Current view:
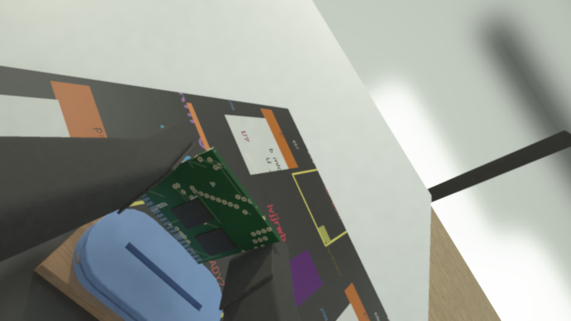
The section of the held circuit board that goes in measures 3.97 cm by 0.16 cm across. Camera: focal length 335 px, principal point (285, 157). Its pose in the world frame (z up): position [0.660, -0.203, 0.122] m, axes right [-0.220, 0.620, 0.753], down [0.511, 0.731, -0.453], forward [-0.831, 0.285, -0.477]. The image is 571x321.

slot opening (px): (165, 278)
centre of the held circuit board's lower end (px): (167, 227)
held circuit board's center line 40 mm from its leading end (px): (245, 197)
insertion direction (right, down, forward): [-0.75, 0.45, 0.48]
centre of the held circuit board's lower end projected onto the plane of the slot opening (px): (147, 239)

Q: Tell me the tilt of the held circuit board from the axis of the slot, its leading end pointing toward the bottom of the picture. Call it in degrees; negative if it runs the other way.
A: -7

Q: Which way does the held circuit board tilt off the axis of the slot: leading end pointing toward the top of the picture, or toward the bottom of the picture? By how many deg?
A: up, 7°

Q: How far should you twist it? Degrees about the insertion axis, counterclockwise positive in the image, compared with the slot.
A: +2

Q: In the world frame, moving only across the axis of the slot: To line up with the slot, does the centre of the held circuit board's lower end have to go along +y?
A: yes

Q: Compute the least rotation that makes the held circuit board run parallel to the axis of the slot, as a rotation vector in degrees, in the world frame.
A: [6, -3, 0]

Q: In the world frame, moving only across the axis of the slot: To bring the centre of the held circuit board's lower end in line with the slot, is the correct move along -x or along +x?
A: +x

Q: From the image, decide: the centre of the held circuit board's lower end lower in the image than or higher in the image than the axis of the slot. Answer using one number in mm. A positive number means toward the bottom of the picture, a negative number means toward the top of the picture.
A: -17

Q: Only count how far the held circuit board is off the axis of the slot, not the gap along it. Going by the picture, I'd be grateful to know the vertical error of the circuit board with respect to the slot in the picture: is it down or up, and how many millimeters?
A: Up, 17 mm

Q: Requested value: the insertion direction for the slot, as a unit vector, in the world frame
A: [0.00, 0.00, -1.00]
